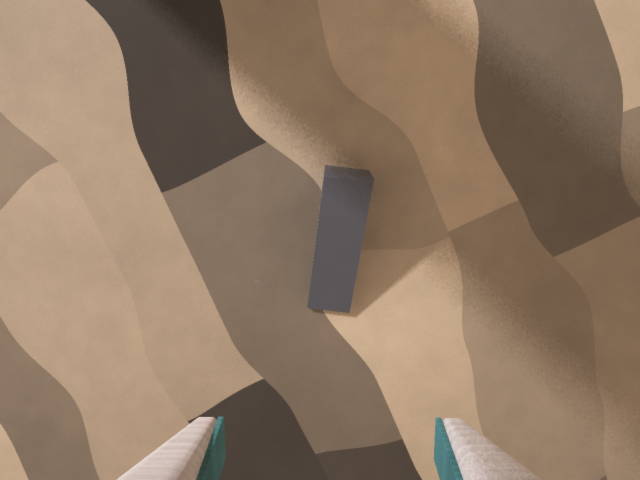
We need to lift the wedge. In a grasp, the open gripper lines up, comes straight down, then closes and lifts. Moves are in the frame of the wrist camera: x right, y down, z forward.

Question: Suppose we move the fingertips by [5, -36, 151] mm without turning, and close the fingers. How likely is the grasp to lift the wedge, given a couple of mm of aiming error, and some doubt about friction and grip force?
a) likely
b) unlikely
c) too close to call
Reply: c

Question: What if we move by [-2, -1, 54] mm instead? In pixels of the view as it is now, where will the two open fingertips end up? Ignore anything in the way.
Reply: [244, 377] and [394, 377]
